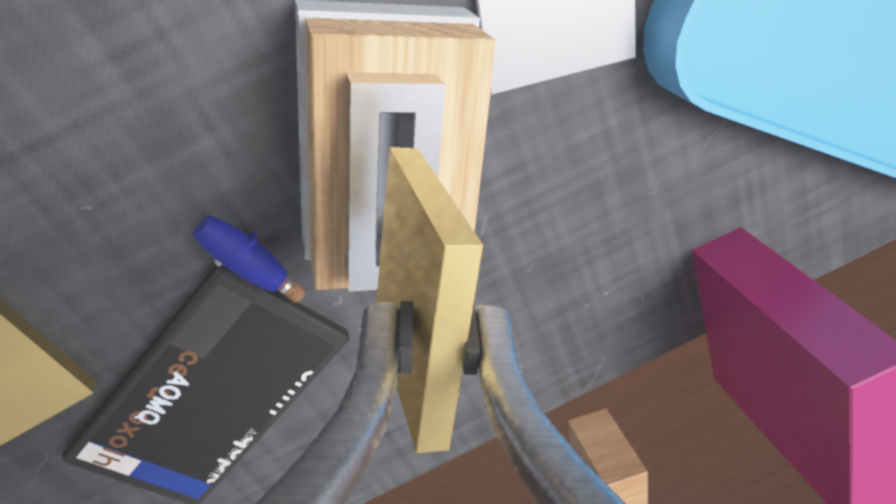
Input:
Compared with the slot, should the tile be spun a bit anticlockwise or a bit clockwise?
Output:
anticlockwise
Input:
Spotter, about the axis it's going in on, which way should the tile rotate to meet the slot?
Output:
Counterclockwise
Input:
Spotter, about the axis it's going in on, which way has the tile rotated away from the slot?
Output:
Clockwise
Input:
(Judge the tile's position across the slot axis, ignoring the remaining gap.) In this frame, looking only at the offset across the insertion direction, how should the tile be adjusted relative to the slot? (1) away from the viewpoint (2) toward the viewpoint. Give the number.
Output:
1
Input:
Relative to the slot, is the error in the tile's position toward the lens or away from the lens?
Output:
Toward the lens
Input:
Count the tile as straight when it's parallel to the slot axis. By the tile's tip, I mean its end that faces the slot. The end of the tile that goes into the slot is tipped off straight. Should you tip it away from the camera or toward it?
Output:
toward
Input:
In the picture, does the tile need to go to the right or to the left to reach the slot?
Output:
It needs to go to the right.
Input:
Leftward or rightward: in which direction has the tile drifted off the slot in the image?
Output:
Leftward
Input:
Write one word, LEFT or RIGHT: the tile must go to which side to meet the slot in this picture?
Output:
RIGHT
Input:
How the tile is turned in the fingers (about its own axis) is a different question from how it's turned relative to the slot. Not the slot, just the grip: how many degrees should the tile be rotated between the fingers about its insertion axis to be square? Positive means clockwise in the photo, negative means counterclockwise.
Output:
-4°
